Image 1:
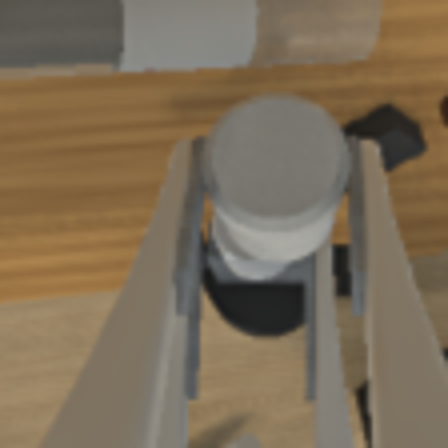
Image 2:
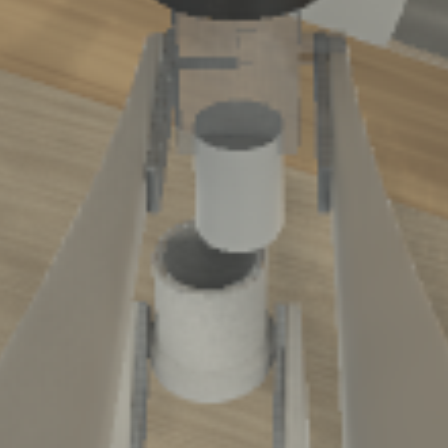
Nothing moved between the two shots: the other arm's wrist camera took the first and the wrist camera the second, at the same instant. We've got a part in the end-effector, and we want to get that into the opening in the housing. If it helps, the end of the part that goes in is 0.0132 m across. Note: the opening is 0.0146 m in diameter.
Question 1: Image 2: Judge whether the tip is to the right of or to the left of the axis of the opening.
Right
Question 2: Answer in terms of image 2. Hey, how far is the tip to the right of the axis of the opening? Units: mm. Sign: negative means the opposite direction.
4.6
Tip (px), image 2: (239, 225)
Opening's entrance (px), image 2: (210, 253)
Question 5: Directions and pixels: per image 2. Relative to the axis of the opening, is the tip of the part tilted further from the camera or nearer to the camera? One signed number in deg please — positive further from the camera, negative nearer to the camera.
-5
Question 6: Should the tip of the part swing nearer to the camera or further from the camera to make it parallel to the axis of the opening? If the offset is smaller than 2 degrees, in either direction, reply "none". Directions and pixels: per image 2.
Further
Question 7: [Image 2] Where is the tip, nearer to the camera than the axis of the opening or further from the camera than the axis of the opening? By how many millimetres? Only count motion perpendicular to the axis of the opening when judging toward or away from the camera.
Nearer, 0.7 mm
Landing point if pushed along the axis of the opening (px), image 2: (239, 255)
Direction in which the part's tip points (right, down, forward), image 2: [-0.02, 0.88, 0.47]
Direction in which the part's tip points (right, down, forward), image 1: [0.00, -0.29, -0.96]
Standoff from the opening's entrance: 6.4 mm
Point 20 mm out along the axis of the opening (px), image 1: (281, 242)
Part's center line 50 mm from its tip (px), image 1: (264, 271)
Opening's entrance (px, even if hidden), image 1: (279, 208)
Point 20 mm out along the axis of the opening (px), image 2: (207, 154)
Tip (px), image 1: (252, 222)
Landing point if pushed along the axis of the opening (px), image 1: (250, 210)
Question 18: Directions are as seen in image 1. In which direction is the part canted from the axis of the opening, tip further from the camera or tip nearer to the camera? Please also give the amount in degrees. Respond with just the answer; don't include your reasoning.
Nearer, 5 degrees
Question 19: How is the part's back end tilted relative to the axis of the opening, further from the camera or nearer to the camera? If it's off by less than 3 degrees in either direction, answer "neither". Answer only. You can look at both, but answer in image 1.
Further
